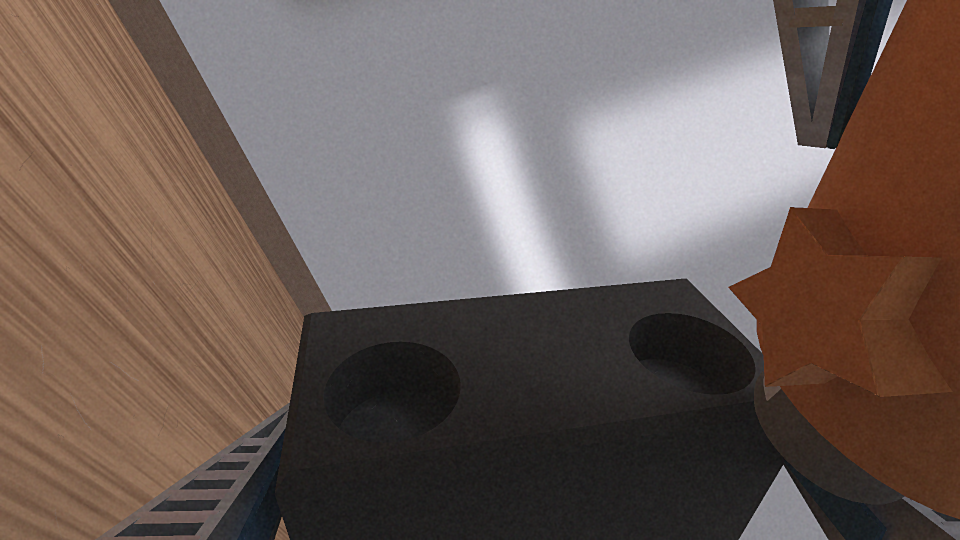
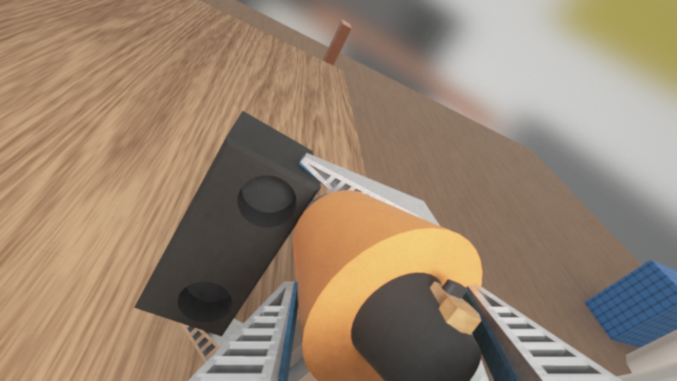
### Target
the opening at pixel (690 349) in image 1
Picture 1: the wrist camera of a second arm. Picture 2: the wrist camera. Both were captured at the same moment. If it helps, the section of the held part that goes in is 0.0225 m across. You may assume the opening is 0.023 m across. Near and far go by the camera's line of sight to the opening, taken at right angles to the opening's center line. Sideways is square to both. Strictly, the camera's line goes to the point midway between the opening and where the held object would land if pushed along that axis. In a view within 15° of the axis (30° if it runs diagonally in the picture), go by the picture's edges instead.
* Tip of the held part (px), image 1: [823, 430]
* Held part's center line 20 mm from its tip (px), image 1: [932, 351]
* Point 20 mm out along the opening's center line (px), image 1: [721, 261]
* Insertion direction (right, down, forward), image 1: [-0.03, 0.84, 0.54]
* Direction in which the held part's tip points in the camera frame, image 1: [-0.18, 0.71, 0.68]
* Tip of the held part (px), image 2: [327, 217]
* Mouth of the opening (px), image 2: [267, 202]
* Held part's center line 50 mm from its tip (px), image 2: [388, 301]
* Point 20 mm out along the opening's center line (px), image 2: [264, 227]
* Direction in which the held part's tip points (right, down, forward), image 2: [-0.37, -0.41, 0.84]
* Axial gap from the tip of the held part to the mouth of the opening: 3.3 mm
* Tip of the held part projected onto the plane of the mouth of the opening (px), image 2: [326, 213]
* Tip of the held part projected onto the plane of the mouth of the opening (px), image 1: [815, 444]

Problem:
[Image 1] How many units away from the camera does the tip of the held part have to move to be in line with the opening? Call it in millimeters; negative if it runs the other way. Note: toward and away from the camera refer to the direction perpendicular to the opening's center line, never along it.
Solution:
9.1

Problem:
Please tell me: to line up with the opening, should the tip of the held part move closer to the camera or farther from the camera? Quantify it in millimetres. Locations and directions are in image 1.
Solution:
Farther, 9.1 mm

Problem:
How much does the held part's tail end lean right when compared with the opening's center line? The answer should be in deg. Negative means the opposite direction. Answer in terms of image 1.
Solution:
14

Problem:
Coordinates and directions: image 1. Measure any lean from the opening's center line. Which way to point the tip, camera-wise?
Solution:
Toward the camera.

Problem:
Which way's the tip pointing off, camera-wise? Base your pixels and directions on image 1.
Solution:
Away from the camera.

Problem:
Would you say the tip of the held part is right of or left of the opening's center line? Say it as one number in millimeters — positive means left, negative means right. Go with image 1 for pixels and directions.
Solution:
-22.6

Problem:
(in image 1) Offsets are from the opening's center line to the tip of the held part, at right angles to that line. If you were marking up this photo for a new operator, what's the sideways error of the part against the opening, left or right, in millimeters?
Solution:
Right, 22.6 mm
